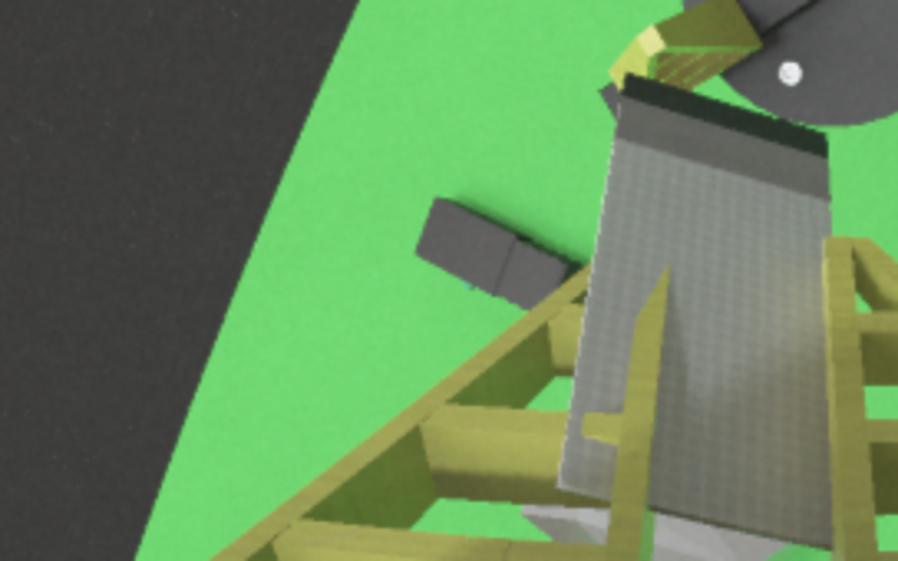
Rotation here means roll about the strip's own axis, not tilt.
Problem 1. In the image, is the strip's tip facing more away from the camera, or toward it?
Away
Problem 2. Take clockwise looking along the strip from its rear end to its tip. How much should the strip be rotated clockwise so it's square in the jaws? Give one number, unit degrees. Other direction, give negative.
-19
